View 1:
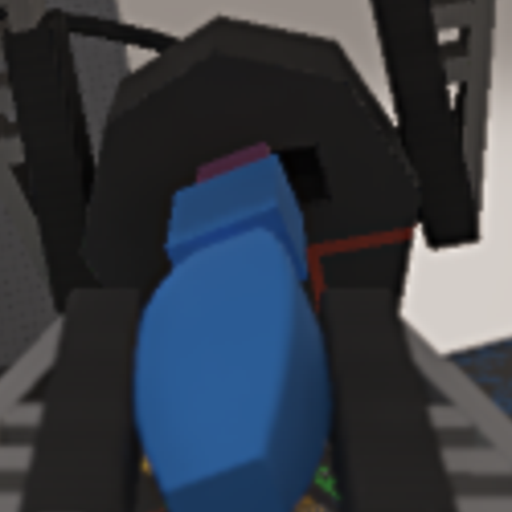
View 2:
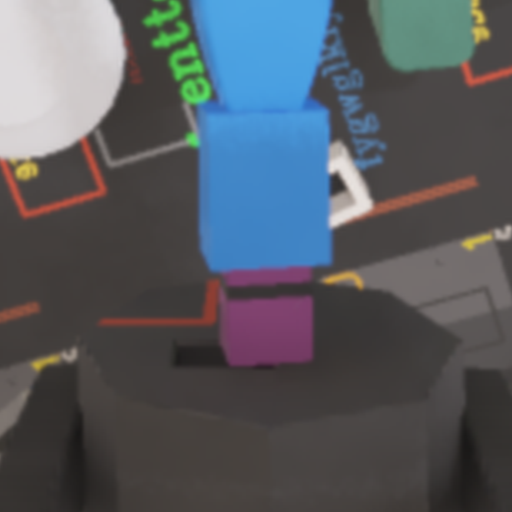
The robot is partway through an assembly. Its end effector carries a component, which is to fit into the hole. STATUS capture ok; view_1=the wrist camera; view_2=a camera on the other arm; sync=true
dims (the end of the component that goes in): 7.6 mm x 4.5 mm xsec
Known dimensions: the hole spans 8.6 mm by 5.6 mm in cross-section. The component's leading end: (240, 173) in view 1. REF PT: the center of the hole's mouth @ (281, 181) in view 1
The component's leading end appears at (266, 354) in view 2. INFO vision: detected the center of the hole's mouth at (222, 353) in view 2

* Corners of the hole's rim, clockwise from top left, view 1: (235, 162), (316, 147), (327, 200), (246, 215)
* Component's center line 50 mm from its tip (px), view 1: (229, 430)
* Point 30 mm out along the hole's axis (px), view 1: (286, 309)
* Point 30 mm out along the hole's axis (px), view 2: (216, 27)
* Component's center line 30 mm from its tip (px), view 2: (259, 22)
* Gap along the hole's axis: 0.7 mm
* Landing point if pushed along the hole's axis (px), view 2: (266, 361)
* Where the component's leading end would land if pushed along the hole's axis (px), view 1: (240, 171)
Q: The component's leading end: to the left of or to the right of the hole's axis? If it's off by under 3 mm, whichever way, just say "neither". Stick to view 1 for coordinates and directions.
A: Left
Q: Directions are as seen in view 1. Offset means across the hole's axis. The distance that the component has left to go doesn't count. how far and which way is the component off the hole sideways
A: 4.3 mm left
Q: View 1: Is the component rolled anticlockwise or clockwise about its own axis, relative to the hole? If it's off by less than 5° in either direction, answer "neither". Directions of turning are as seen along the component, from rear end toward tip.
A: Anticlockwise
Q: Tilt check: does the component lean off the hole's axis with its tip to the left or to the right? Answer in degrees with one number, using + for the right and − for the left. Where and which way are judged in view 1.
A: 0
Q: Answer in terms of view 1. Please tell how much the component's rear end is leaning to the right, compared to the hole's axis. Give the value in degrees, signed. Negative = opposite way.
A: 0
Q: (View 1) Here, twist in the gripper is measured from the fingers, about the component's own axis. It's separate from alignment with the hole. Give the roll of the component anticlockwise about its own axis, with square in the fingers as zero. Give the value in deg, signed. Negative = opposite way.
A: 21
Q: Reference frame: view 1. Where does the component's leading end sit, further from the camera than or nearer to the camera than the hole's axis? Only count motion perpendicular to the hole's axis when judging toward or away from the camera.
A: Nearer
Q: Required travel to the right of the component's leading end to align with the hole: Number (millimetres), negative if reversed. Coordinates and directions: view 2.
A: -4.0
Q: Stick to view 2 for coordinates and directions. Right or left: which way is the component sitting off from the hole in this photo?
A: right
